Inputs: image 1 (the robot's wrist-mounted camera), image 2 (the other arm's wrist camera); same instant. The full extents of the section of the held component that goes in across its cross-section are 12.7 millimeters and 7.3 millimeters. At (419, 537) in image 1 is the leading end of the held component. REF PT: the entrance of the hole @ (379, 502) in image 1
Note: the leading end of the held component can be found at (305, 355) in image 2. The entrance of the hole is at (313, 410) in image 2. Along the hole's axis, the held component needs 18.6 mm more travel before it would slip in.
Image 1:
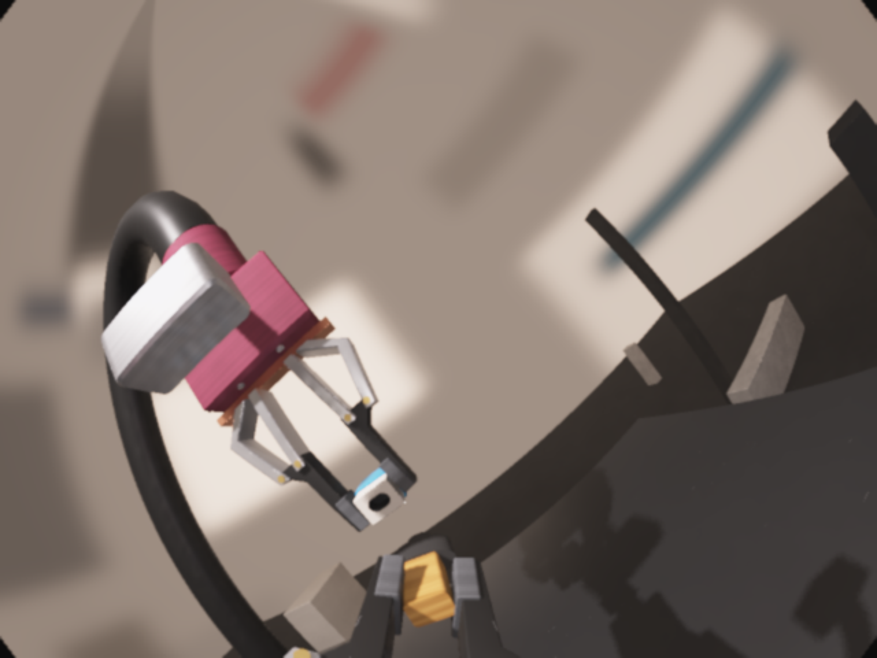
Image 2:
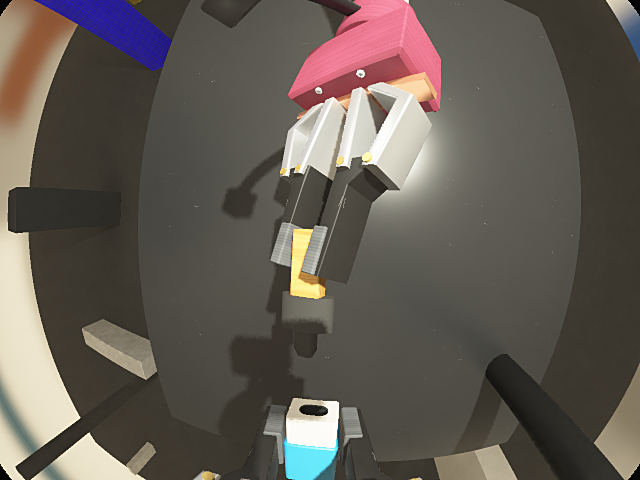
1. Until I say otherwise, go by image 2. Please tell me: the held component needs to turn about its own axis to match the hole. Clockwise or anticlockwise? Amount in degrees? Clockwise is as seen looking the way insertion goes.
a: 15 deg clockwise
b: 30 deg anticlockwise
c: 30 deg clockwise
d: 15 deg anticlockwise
d

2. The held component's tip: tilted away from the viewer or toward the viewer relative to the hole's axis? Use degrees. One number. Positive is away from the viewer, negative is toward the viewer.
-1

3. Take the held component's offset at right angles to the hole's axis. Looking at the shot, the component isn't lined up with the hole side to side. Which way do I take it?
Right

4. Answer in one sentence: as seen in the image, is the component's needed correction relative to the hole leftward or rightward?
Its needed correction is rightward.

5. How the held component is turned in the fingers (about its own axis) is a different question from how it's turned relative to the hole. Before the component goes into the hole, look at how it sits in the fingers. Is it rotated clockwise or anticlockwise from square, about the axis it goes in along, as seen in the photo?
It's rotated anticlockwise from square.

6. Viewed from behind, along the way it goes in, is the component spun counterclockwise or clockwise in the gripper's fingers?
counterclockwise

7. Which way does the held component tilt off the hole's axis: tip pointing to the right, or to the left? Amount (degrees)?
Left, 1 deg

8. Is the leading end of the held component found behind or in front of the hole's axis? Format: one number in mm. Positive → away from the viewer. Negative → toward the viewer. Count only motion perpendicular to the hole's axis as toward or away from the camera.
25.1

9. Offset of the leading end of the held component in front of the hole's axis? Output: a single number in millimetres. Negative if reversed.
-25.1
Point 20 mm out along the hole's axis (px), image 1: (376, 513)
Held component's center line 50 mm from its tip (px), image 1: (426, 585)
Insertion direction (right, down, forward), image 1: [-0.11, 0.23, 0.97]
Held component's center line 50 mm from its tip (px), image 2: (309, 264)
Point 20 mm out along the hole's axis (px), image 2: (315, 376)
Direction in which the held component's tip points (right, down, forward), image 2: [-0.05, 1.00, -0.03]
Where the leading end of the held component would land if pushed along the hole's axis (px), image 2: (304, 383)
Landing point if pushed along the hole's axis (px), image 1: (417, 525)
